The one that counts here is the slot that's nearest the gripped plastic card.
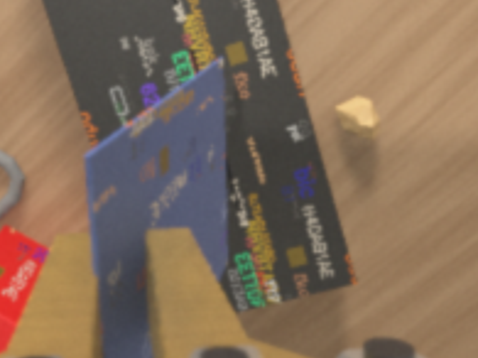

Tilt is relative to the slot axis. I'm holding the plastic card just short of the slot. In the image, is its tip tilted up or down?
Up

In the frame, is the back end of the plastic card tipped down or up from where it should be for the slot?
down

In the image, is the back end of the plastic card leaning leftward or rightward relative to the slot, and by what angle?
Leftward, 12°

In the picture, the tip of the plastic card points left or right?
right

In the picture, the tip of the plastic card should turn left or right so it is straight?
left

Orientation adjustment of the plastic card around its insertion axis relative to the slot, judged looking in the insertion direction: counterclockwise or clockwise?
counterclockwise

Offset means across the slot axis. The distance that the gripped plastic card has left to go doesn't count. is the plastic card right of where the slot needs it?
yes
